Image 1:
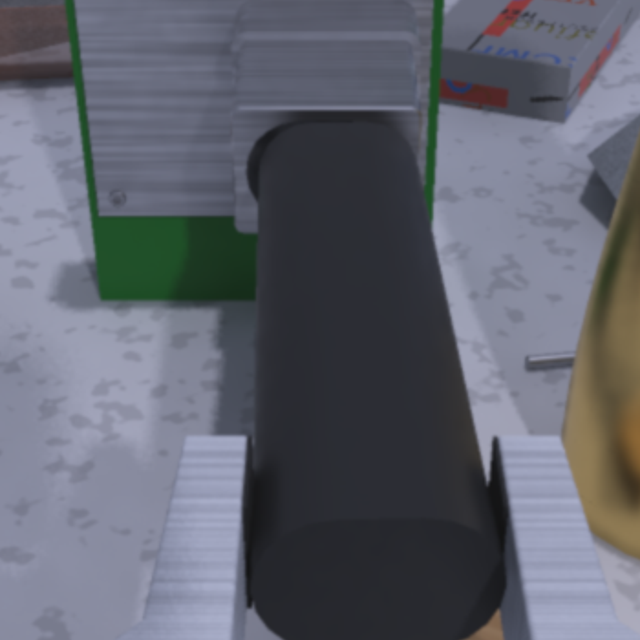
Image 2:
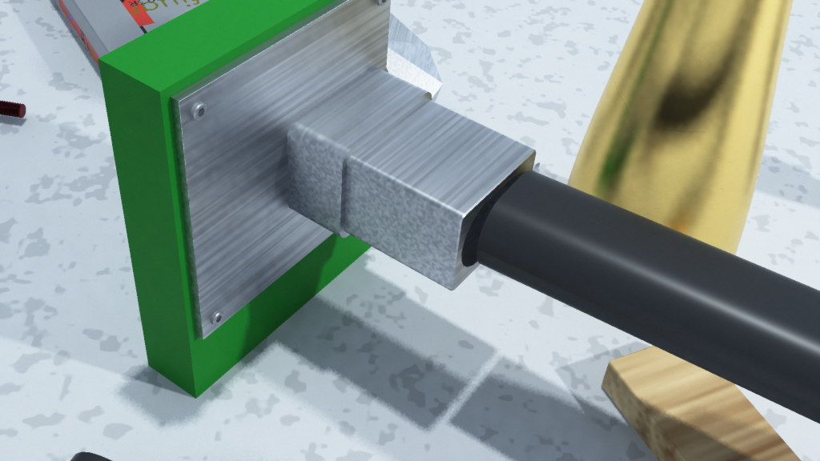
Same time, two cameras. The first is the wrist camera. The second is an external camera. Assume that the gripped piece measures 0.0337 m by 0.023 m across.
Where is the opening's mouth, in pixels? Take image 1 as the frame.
[325, 172]
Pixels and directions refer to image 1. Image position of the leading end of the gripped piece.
[338, 174]
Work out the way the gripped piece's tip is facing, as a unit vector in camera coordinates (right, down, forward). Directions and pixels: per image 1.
[-0.03, -0.58, 0.82]
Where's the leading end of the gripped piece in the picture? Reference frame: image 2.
[507, 217]
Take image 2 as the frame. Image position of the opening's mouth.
[494, 220]
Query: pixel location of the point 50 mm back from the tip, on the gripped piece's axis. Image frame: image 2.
[671, 289]
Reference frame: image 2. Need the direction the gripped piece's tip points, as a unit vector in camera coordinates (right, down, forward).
[-0.83, -0.39, 0.40]
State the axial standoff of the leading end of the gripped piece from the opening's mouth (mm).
2.4 mm
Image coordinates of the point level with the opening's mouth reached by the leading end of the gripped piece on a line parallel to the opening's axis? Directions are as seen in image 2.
[500, 213]
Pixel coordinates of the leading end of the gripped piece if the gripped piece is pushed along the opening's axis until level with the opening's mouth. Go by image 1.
[338, 169]
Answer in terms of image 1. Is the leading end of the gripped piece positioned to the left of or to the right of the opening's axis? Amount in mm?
Right, 2.7 mm
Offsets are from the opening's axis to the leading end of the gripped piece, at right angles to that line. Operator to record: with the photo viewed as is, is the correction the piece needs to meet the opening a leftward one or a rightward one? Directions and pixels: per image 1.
Leftward
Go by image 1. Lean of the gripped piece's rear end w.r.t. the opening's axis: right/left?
Right
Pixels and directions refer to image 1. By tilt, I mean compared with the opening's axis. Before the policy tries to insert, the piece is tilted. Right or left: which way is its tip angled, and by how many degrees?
Left, 2 degrees
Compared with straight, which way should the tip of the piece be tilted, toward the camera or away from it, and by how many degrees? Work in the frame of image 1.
Toward the camera, 2°
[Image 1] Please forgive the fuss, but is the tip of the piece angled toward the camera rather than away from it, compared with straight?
No
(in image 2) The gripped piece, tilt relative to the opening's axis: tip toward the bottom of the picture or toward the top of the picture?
Down
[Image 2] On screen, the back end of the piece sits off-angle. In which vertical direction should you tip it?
Down
